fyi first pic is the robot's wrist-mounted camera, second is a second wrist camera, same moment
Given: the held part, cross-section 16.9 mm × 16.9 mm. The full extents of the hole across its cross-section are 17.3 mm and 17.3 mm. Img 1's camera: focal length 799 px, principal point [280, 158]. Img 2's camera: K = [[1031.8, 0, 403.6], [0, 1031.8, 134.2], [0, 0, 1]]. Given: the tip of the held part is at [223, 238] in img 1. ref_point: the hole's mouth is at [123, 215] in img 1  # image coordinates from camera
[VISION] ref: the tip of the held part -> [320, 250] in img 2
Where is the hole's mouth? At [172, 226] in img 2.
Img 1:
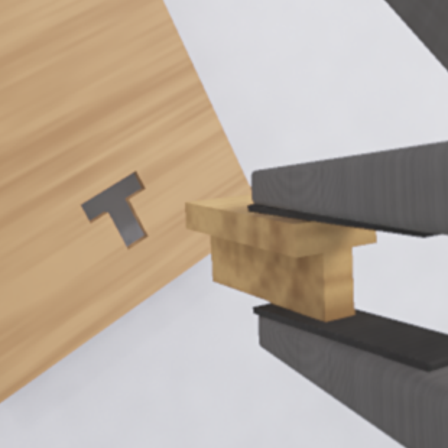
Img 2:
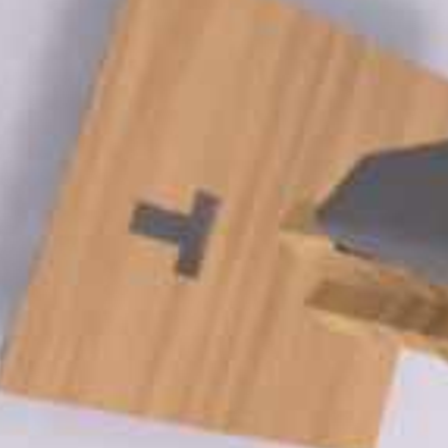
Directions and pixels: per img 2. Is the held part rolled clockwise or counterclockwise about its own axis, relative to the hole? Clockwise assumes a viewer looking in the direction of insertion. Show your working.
Across its tip, its midline runs from [288, 292] to [351, 210]
Matched to the hole, that would run from [305, 303] to [334, 199]
So it's rolled about 25° clockwise
=> clockwise
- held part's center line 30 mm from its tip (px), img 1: [310, 261]
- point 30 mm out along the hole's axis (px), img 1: [175, 229]
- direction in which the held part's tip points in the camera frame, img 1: [-0.56, -0.05, 0.83]
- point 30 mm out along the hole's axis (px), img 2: [243, 238]
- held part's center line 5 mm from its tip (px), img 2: [337, 253]
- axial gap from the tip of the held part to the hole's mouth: 53.1 mm
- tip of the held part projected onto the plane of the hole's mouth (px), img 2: [178, 228]
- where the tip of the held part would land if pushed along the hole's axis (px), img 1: [121, 211]

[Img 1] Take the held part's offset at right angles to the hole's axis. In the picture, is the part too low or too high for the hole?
It's too high in the picture.
